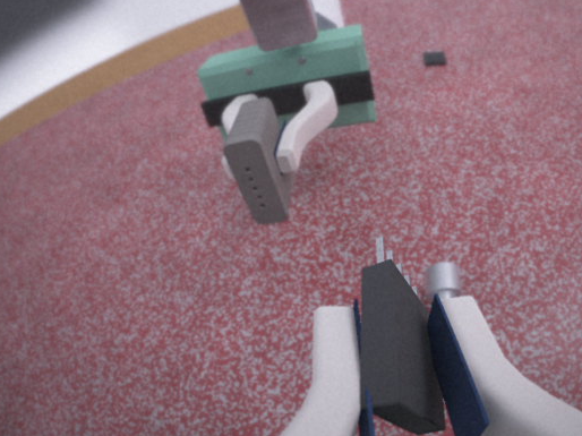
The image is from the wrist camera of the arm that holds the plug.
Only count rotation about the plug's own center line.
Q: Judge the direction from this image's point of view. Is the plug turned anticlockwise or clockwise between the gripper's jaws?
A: anticlockwise

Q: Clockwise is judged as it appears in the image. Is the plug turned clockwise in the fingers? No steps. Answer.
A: no

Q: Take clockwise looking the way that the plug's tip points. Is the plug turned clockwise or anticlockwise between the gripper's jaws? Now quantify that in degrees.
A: anticlockwise, 31.0°

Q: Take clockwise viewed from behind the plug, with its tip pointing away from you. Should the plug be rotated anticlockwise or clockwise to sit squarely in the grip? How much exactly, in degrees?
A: clockwise, 31.0°
